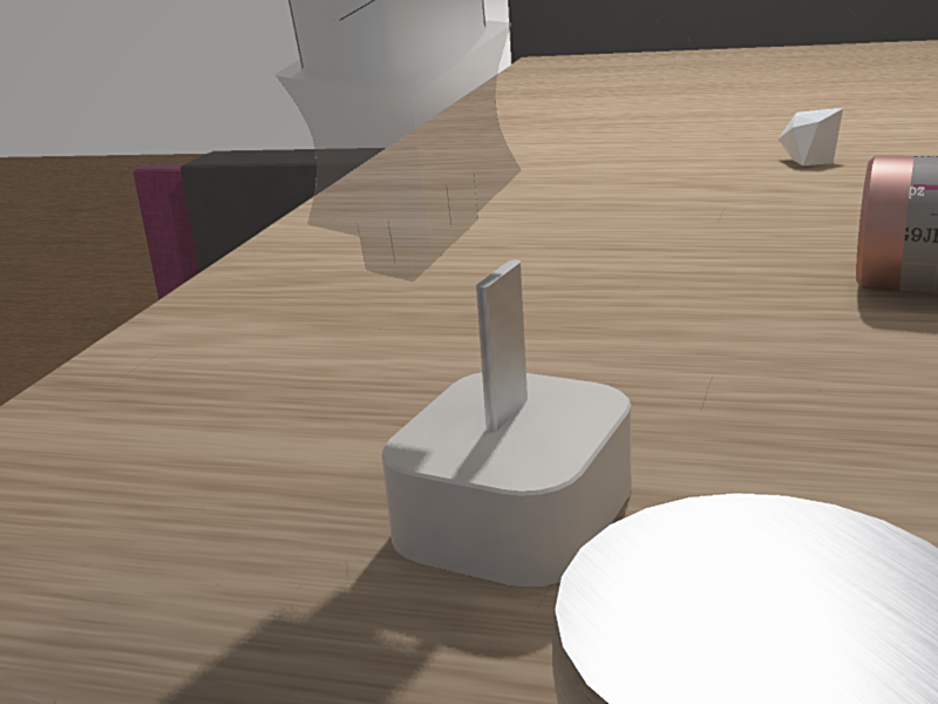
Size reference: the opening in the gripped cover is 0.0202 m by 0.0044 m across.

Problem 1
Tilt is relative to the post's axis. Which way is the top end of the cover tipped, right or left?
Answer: It's tipped left.
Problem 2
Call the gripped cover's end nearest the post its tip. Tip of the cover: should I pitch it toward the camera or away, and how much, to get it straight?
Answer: Toward, 14°
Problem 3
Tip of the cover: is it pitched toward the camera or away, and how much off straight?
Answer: Away, 14°
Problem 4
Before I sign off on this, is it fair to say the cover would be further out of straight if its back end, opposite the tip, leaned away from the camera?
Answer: No
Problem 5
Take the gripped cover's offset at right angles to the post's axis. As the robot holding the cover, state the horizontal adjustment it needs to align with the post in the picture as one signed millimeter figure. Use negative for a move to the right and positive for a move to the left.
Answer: -16.0 mm
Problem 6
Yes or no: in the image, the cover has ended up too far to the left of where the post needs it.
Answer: Yes
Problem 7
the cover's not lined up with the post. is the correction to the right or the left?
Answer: to the right
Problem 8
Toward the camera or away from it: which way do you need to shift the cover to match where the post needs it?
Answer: Toward
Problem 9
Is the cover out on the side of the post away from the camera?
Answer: Yes
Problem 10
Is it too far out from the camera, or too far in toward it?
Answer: Too far out from the camera, 11.7 mm.
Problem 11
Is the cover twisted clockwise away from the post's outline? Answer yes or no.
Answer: Yes
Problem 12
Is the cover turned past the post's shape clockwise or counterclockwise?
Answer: clockwise
